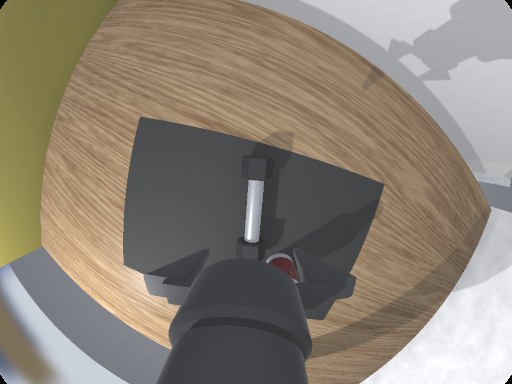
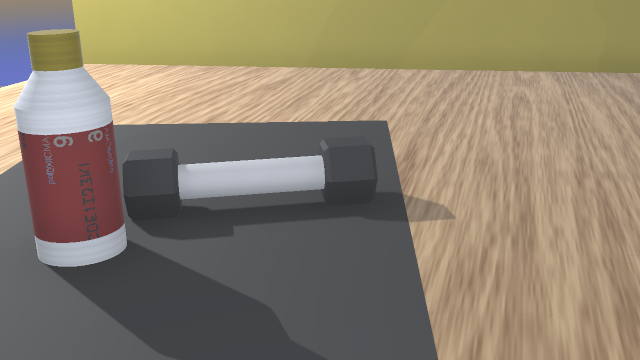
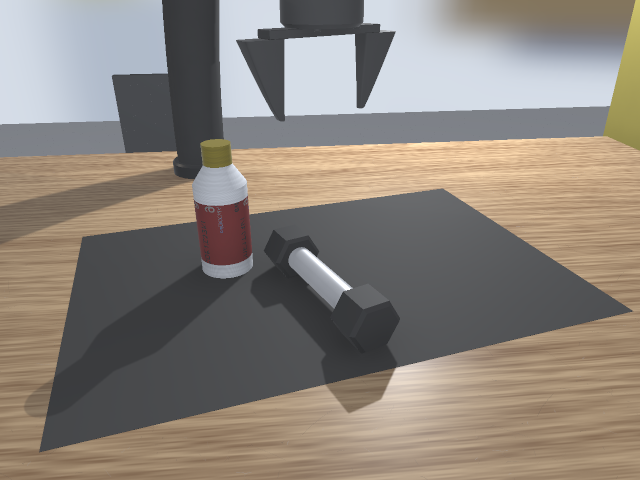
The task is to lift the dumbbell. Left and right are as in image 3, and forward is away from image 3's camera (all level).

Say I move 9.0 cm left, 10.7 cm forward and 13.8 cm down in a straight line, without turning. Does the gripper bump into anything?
Yes.
